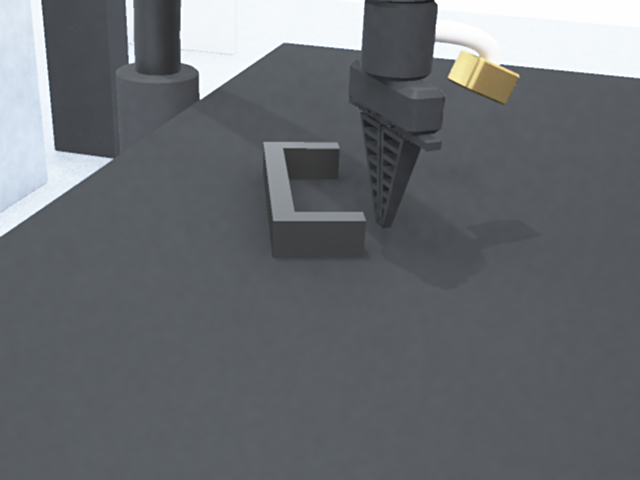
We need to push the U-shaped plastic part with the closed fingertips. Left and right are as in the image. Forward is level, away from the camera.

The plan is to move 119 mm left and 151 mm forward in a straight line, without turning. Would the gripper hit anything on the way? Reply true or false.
true
